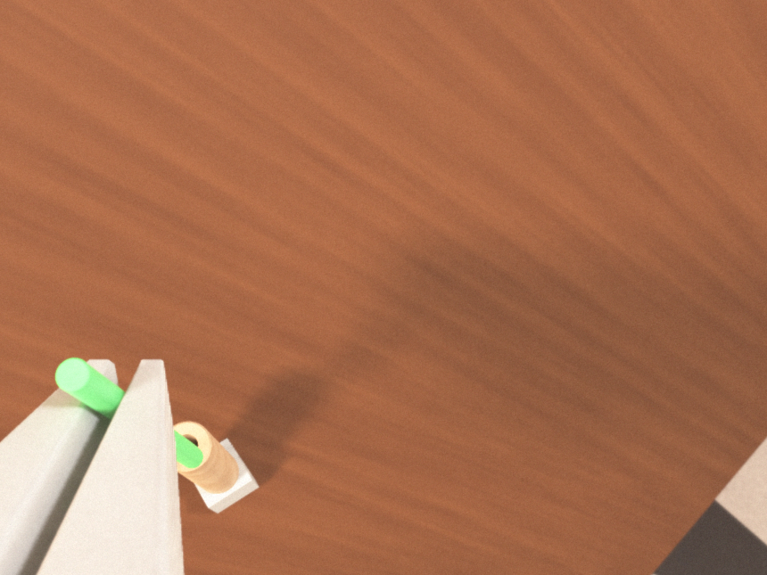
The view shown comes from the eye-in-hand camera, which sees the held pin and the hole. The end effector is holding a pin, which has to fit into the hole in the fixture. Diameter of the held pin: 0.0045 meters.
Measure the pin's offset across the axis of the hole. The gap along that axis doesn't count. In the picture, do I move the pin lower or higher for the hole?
Move it higher in the picture.
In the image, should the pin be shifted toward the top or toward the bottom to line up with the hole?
Toward the top
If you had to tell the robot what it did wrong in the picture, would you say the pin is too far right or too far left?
I'd say it's too far right.
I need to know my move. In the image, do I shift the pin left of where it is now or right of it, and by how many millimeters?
Left of it, 3.7 mm
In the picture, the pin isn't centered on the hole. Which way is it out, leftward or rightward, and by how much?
Rightward, 3.7 mm
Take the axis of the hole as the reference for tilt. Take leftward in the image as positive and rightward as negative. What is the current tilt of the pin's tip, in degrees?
-2°
